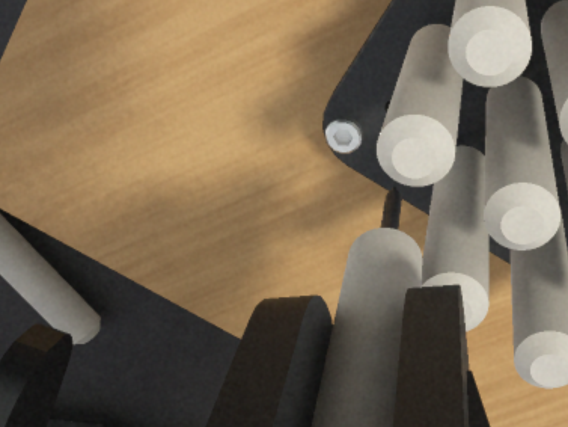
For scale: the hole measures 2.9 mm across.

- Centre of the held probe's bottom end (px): [395, 187]
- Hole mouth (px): [393, 107]
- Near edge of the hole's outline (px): [395, 100]
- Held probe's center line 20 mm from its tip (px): [385, 262]
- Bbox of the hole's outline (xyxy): [384, 100, 401, 115]
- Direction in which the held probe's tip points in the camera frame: [0.00, -0.40, 0.92]
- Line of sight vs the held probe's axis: 27 degrees
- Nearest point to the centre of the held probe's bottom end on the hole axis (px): [371, 174]
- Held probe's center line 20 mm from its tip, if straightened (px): [376, 261]
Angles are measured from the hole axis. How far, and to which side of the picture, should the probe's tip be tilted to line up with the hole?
3° to the right
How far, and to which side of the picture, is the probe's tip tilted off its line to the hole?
3° to the left
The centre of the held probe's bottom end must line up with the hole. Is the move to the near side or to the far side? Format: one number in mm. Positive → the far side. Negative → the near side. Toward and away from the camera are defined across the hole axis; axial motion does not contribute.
-1
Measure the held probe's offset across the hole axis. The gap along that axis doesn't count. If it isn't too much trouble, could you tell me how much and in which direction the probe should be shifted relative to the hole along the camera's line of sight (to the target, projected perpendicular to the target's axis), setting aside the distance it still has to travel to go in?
1 mm toward the camera
